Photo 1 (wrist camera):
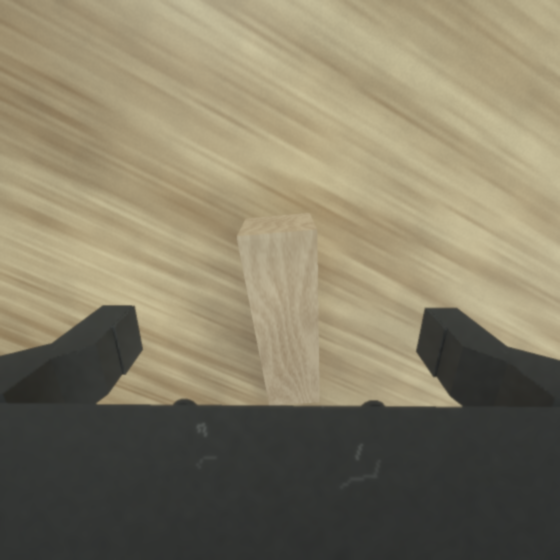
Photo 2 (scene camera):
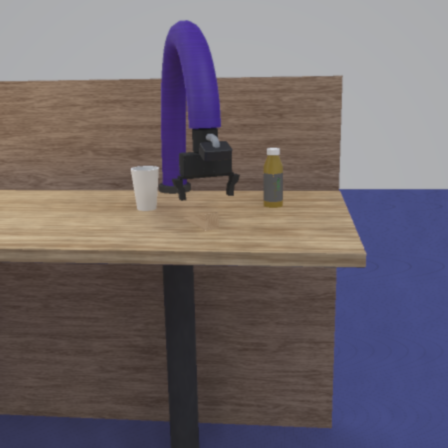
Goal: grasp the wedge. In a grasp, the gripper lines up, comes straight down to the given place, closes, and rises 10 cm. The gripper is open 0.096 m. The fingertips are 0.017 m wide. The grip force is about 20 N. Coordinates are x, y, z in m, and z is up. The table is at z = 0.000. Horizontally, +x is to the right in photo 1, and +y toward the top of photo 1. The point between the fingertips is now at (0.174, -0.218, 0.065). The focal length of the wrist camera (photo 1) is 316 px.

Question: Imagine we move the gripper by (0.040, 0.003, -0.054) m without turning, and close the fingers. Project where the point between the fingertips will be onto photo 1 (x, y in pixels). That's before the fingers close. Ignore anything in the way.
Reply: (360, 267)

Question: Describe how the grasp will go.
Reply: A finger hits the wedge on the way in.

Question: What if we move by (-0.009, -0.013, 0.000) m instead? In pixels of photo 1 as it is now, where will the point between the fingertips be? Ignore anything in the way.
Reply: (255, 360)

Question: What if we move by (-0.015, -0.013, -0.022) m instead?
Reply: (244, 327)

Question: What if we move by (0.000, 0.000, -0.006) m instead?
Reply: (279, 320)

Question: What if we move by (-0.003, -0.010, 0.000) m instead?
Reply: (270, 353)

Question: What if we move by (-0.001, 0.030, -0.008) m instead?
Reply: (276, 236)

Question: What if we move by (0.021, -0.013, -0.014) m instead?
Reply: (331, 338)
